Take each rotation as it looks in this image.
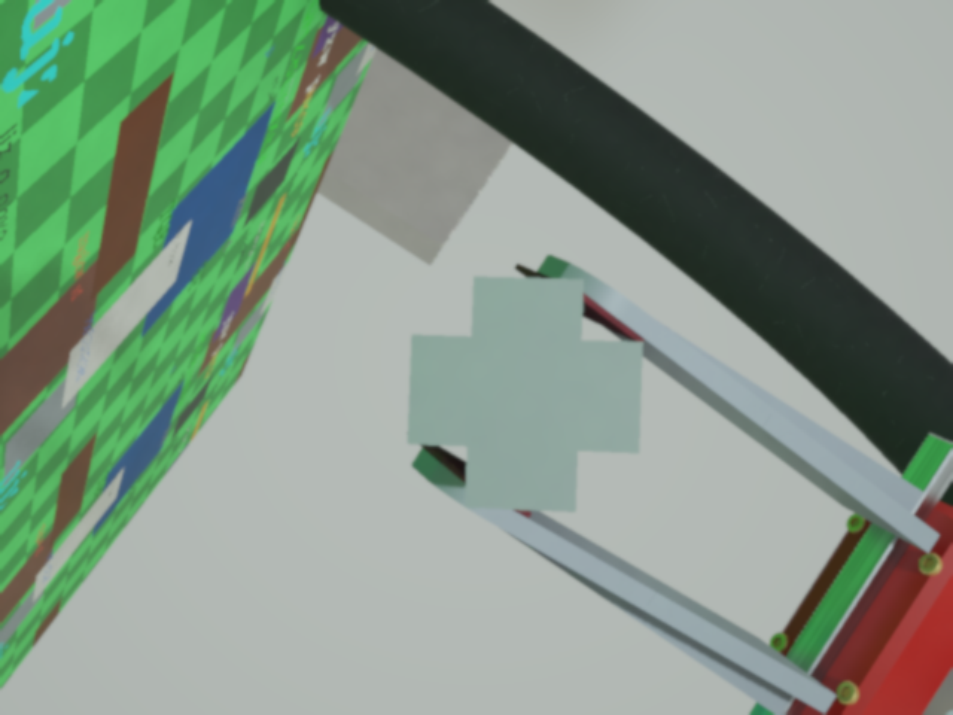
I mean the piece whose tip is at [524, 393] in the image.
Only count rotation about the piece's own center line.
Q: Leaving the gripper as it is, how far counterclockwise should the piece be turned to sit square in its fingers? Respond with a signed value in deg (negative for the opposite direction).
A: -31
